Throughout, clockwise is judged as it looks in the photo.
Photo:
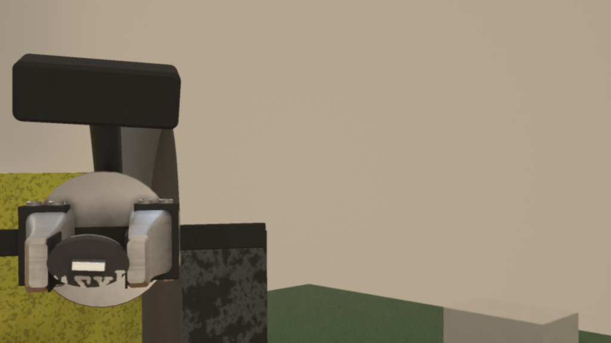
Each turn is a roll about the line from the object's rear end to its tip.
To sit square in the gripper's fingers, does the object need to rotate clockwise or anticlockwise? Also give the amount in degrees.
5 deg anticlockwise
